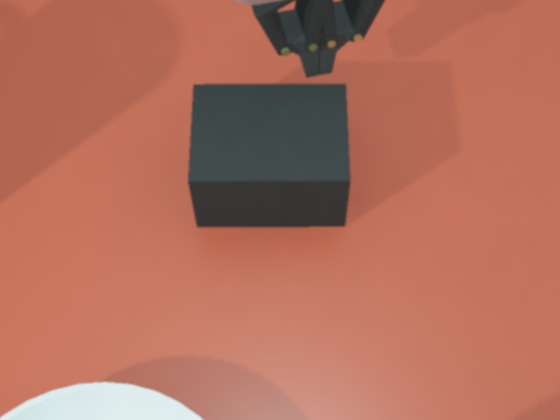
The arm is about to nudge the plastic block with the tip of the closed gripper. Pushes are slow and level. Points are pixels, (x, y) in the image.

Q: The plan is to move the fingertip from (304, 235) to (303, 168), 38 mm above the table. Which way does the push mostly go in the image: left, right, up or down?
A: up

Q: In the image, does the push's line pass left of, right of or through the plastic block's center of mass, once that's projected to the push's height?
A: Right of it

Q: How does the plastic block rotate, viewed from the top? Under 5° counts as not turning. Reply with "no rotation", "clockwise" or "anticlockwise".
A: anticlockwise
